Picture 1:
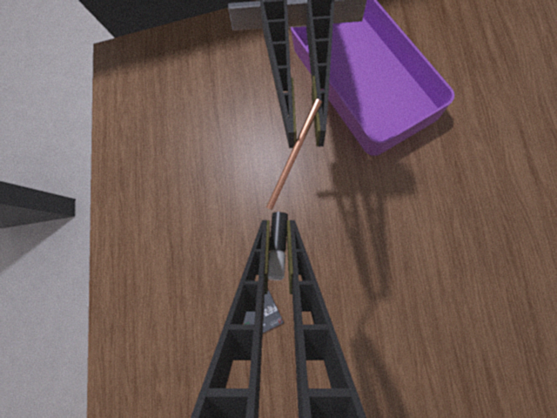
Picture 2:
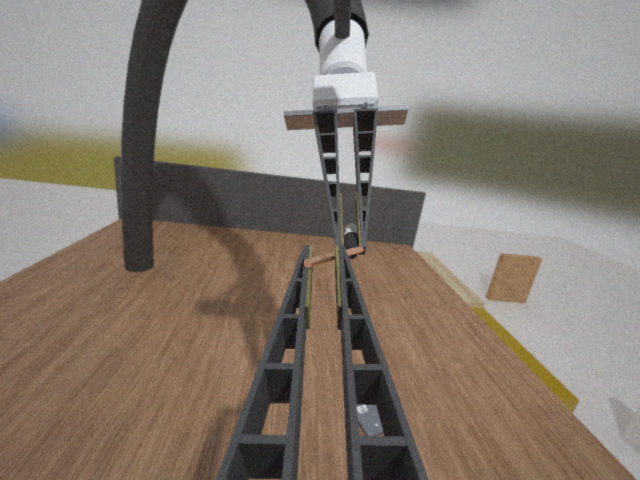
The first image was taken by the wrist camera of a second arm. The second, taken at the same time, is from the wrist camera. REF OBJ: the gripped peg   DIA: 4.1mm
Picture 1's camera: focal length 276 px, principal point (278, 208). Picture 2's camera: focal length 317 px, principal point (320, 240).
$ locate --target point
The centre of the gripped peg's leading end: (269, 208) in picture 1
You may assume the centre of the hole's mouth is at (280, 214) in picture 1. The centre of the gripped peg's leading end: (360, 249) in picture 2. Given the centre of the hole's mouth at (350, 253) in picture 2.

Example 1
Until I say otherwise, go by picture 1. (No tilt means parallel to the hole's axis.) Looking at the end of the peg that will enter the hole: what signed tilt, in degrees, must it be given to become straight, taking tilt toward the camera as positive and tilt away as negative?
23.3°
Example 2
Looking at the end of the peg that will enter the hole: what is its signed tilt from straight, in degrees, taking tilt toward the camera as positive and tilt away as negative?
-23.3°
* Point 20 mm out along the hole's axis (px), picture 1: (282, 184)
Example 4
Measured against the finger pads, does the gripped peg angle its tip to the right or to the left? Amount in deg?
Left, 27.2 deg
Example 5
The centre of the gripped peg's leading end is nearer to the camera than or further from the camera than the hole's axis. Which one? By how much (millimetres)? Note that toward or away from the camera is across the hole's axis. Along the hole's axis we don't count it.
Nearer, 3.8 mm
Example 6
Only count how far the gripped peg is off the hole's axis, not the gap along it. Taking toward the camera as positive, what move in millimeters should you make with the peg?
-3.8 mm
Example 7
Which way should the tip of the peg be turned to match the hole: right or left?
Right
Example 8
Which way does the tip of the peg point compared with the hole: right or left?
Left
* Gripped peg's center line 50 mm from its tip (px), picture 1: (304, 130)
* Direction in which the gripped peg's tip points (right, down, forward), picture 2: [0.47, -0.07, 0.88]
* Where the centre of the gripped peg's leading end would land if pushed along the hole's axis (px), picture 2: (360, 247)
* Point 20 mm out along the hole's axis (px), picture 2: (349, 269)
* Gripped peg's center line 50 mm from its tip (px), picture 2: (325, 258)
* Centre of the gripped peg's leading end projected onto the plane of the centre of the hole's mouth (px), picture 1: (268, 211)
